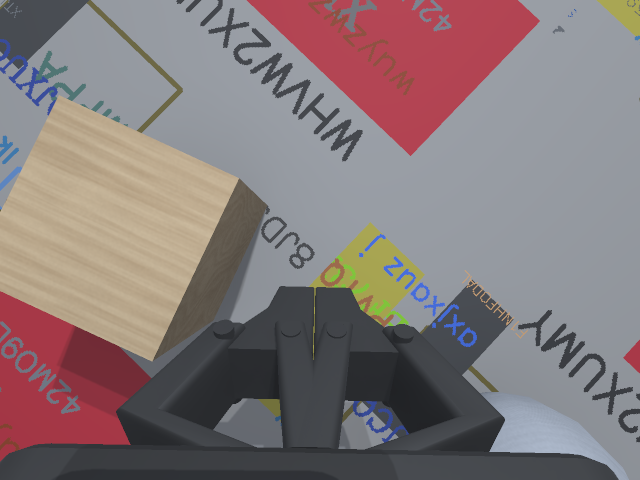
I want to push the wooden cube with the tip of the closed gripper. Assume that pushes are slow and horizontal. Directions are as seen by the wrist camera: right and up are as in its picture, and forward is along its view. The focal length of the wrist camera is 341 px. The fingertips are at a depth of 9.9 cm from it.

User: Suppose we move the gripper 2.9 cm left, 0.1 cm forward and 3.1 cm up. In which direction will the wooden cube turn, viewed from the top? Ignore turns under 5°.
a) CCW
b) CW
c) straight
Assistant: a

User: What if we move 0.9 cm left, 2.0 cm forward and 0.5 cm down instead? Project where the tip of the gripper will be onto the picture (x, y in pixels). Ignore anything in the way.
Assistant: (290, 314)
